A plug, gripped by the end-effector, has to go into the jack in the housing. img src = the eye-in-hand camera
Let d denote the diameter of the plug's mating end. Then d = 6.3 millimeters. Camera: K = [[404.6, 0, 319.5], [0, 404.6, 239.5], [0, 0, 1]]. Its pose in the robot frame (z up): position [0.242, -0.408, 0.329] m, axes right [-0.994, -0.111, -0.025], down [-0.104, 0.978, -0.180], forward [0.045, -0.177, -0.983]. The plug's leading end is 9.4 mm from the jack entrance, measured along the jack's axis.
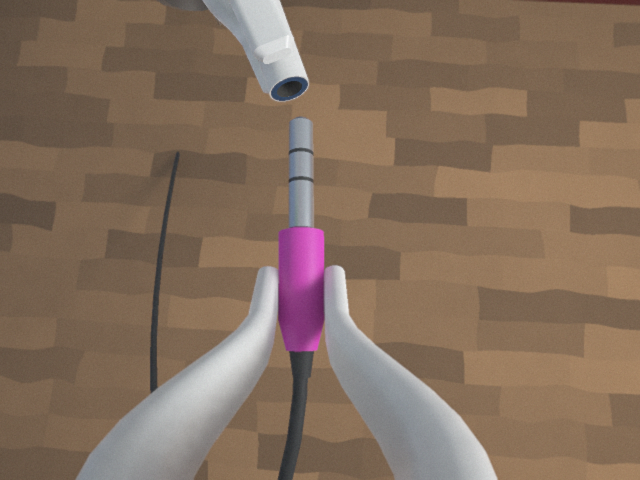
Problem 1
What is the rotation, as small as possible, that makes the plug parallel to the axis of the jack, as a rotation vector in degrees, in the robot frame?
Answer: [-1, -1, 18]
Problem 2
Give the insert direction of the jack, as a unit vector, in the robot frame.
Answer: [0.42, -0.91, 0.00]
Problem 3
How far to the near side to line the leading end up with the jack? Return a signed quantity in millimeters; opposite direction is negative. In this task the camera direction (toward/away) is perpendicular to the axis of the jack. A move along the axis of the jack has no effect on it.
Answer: +0.3
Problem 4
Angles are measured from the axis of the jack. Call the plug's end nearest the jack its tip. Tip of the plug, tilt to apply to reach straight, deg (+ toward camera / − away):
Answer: 3°
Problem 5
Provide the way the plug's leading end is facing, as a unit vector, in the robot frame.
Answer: [0.12, -0.99, -0.02]
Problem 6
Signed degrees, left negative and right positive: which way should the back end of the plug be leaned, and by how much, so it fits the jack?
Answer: +18°
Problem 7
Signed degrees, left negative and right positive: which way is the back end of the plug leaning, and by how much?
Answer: -18°
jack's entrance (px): (289, 89)
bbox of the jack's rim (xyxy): [276, 80, 302, 97]
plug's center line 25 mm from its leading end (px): (301, 213)
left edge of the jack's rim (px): (277, 93)
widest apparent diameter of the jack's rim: 26 px
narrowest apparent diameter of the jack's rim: 14 px
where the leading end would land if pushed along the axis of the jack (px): (289, 89)
